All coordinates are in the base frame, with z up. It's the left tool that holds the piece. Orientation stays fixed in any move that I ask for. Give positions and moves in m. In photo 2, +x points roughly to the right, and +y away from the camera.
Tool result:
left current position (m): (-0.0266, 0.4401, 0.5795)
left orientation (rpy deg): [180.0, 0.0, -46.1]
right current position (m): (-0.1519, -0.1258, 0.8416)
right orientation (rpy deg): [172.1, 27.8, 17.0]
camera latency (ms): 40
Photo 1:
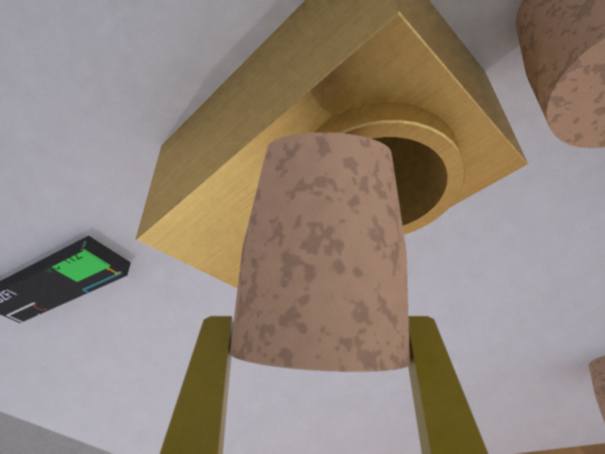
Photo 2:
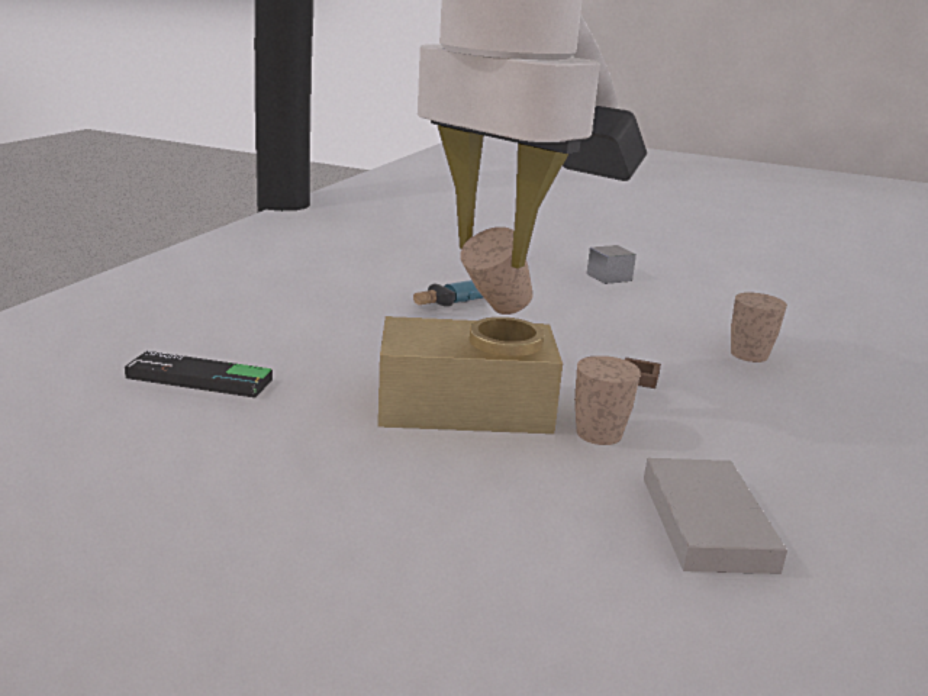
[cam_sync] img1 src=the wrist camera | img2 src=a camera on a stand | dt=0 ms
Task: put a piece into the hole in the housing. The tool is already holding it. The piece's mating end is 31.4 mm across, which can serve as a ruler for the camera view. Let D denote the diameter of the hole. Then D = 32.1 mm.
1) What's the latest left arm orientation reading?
[180.0, 0.0, -46.1]
